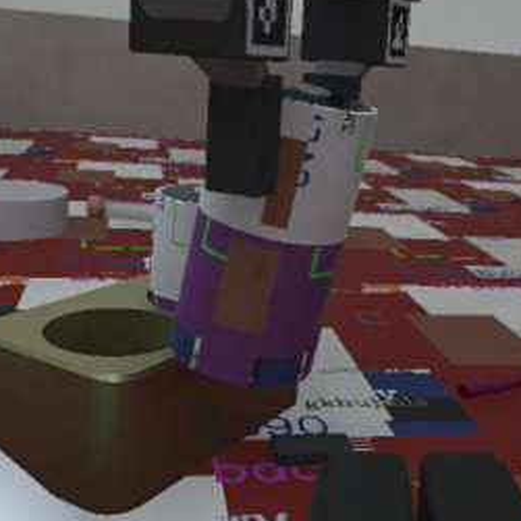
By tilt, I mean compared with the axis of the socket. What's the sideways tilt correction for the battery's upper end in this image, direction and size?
Left, 8.2°
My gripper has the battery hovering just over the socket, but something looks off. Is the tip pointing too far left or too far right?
Too far left.
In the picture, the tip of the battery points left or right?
left
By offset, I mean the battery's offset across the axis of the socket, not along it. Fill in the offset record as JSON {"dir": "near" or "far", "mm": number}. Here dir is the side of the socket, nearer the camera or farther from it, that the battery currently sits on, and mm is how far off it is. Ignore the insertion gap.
{"dir": "near", "mm": 24.1}
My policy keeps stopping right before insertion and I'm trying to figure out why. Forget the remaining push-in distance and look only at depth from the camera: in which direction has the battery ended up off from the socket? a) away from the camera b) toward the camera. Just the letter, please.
b
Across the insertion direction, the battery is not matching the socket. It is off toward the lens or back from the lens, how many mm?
Toward the lens, 24.1 mm.
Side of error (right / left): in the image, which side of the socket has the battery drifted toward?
Right
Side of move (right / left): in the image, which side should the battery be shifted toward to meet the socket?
Left
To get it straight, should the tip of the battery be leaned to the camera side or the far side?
Lean it 4.6° to the camera side.
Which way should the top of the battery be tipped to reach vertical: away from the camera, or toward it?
away
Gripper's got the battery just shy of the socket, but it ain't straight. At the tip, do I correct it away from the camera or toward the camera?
Toward
